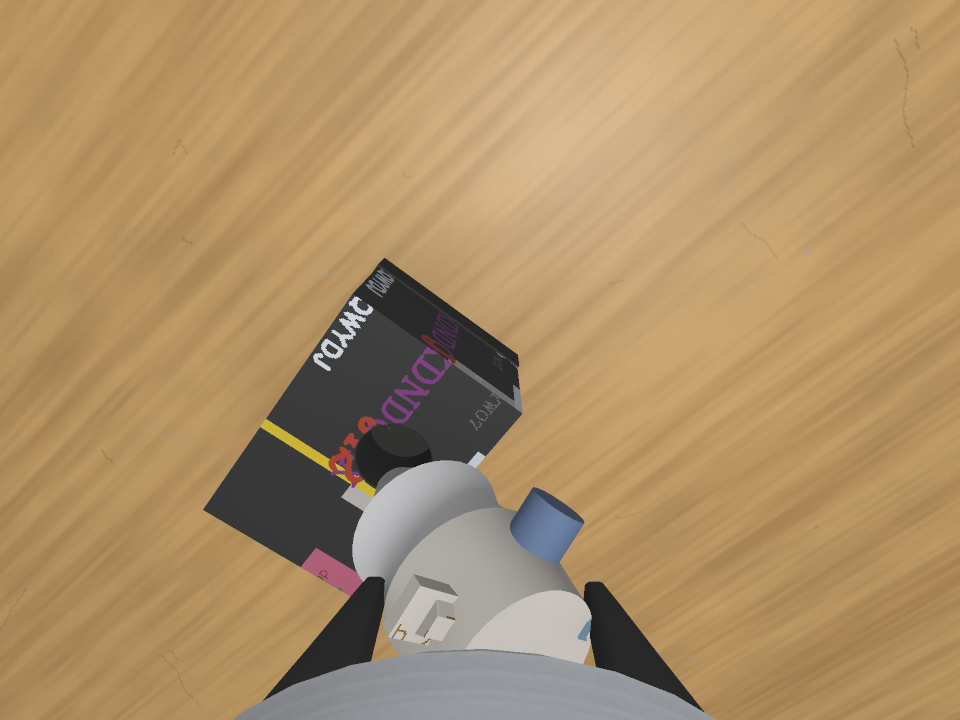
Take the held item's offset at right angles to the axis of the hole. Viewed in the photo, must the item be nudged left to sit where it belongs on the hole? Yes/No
Yes

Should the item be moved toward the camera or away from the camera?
toward the camera

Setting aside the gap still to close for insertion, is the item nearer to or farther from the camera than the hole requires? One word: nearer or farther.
farther

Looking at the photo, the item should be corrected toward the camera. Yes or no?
Yes

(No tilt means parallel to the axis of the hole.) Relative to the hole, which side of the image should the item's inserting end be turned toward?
Right
